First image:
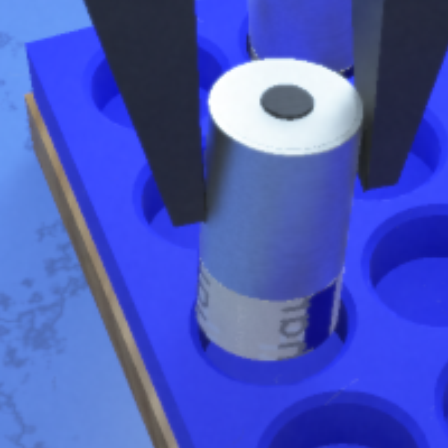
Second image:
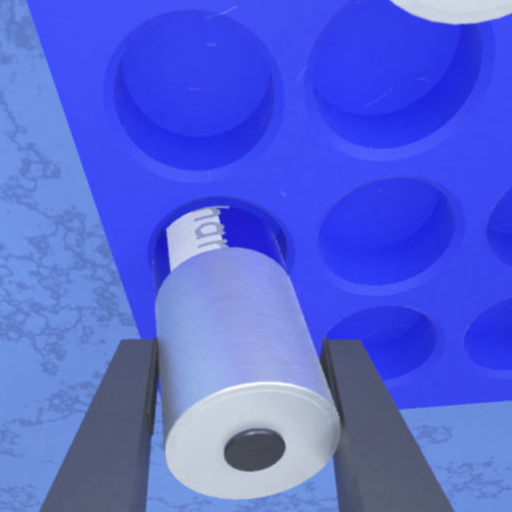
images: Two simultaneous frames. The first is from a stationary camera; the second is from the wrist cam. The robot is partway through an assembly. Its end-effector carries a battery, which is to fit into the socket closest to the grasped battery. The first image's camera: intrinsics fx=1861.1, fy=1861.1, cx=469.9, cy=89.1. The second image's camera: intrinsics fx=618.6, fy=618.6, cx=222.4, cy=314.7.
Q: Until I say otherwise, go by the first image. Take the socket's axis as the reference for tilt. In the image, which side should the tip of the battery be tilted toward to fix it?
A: Right
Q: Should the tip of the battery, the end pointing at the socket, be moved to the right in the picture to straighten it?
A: Yes
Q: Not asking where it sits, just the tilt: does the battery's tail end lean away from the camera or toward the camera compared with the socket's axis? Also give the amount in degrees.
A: Away, 7°
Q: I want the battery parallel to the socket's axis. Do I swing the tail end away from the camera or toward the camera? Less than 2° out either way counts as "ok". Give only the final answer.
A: Toward
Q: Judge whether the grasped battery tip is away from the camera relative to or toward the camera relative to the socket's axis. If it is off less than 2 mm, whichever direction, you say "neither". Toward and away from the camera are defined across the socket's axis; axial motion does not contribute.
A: neither
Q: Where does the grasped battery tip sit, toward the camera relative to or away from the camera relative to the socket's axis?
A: Away
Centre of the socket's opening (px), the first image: (273,319)
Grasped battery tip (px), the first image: (266,310)
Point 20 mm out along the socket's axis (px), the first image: (271,263)
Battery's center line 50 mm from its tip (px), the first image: (283,144)
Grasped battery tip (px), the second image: (216,261)
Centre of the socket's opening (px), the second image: (221,258)
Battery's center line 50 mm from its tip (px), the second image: (245,403)
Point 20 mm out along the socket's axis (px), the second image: (221,311)
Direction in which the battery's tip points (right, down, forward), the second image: [-0.12, -0.63, 0.77]
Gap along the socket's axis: 2.5 mm
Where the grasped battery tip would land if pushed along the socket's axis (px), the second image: (216,255)
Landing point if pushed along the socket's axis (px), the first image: (266,317)
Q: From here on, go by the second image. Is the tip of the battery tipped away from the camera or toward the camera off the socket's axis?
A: Away
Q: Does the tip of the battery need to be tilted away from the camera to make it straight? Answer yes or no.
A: no
